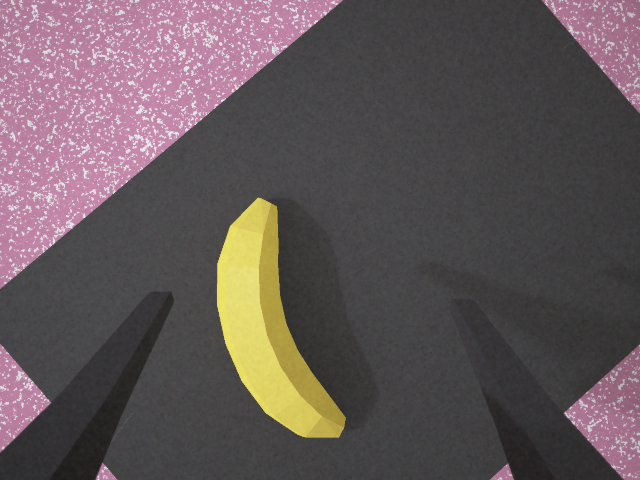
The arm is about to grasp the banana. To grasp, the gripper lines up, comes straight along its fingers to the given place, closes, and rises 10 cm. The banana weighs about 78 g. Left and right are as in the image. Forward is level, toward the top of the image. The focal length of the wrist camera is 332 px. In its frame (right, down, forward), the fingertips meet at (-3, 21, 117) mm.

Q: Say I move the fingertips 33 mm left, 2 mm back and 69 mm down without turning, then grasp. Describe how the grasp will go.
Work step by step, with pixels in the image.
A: Open fingertips: (165, 281) and (342, 285)
Their height above the table: 10 mm
Way in: clear.
The fingers overlap it by 26 mm from their tips.
Width at the pads: 34 mm
Once gripped, the pads press on it head-on.
Weight: about 78 g
Center of mass: (267, 329)
The pads can hold that.
Answer: It's held firmly, and lifts cleanly.

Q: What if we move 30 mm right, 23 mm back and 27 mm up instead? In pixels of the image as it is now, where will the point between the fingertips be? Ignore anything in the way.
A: (421, 398)

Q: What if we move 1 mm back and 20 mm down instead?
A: (312, 294)

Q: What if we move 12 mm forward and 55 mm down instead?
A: (313, 259)
